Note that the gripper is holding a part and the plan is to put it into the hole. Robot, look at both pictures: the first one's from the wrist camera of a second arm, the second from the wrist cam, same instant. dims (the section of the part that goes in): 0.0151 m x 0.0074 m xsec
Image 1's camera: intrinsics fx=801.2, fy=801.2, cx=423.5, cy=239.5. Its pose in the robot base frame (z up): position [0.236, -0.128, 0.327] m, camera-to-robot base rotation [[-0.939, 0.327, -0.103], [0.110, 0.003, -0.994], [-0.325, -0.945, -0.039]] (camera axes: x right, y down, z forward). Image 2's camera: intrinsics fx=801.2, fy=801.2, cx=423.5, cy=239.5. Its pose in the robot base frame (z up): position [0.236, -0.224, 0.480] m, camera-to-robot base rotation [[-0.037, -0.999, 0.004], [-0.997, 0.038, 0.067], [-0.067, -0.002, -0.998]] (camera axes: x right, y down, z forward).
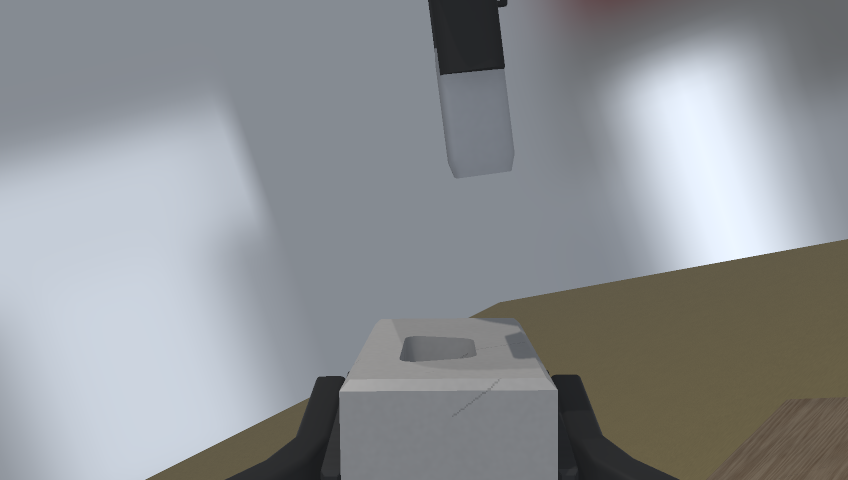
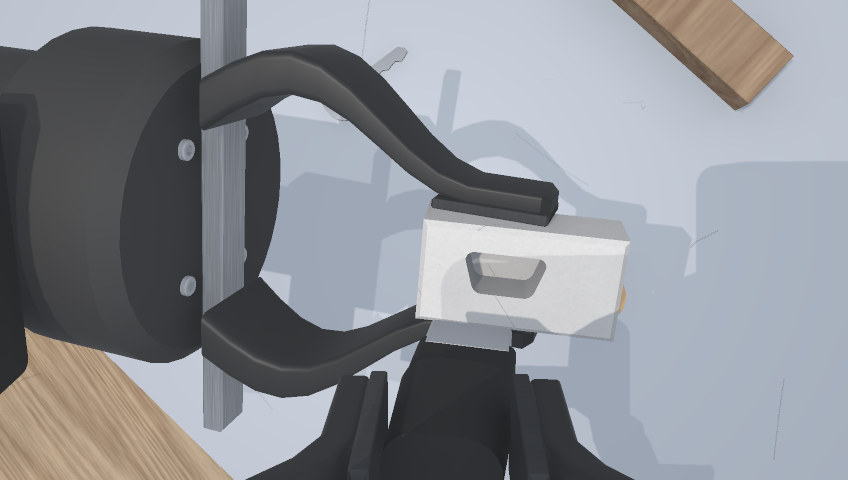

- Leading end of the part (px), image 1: [481, 174]
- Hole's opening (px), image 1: [438, 347]
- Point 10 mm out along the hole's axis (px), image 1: [437, 269]
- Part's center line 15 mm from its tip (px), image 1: [465, 46]
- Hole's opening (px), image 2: [504, 276]
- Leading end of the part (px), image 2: [470, 339]
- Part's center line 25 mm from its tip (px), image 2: [459, 389]
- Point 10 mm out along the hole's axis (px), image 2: [503, 293]
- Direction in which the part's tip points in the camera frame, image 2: [0.13, -0.19, 0.97]
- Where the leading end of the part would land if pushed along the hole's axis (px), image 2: [475, 296]
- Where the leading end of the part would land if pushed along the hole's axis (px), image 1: [483, 356]
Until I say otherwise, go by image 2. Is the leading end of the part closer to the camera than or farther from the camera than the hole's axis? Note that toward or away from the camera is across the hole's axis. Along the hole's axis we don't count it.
Farther
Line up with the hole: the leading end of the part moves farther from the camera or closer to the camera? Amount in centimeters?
0.52 cm closer
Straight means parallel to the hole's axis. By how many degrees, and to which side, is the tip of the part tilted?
2° to the right
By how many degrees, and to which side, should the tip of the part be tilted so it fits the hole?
2° to the left
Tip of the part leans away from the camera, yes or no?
Yes
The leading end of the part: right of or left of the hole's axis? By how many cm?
0.58 cm left
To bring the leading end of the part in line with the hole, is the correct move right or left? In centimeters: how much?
0.58 cm right
